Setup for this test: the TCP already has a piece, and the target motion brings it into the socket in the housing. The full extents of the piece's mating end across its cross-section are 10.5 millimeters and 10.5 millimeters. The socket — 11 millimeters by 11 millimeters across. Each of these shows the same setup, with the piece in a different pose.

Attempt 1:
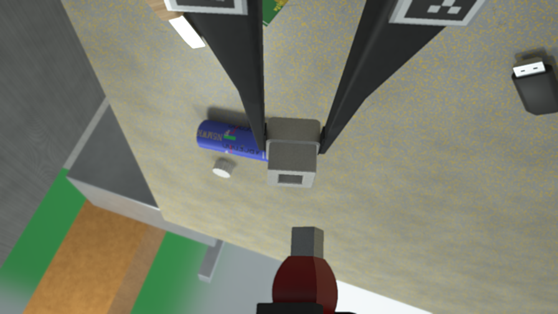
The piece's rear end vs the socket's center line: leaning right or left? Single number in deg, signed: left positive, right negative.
0
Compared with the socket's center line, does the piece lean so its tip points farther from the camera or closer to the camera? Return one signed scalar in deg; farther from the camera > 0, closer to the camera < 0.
-4
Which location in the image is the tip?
[308, 228]
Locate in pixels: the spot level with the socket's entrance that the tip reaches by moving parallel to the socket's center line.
[309, 180]
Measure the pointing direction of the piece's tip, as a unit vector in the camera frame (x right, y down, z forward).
[0.06, -0.94, 0.34]

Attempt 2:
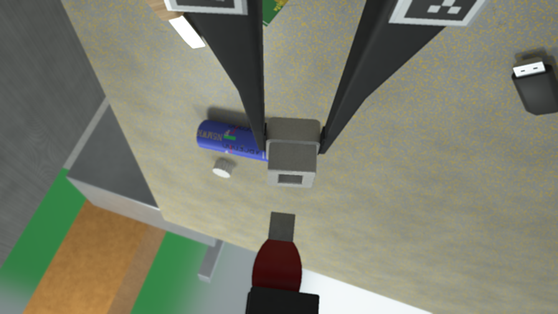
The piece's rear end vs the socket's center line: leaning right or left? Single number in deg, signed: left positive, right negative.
3
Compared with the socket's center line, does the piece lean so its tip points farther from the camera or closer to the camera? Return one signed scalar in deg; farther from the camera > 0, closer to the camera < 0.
0
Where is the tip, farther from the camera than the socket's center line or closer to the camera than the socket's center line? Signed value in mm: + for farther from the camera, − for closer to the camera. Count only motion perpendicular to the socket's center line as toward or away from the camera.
-0.1
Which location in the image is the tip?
[282, 215]
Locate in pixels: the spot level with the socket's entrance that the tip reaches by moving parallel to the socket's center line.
[284, 178]
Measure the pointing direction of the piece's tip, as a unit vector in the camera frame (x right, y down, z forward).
[0.11, -0.91, 0.41]

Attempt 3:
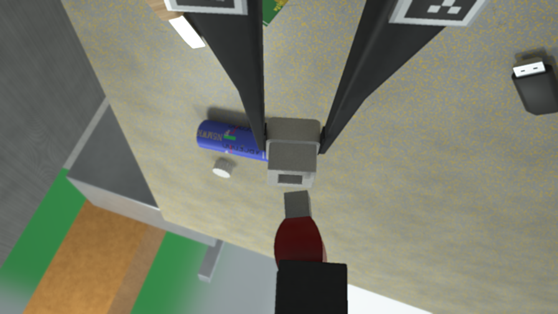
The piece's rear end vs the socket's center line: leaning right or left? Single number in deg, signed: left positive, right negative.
-6
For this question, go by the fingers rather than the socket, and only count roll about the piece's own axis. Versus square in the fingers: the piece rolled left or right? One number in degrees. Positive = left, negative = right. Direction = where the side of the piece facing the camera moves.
12
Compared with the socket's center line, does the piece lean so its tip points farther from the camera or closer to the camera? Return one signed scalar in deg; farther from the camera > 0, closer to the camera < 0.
2
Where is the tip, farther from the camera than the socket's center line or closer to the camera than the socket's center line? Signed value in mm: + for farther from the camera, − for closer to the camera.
-0.4
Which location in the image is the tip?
[297, 194]
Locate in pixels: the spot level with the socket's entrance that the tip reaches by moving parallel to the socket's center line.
[297, 179]
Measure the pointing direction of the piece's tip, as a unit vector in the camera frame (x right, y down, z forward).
[-0.05, -0.90, 0.44]
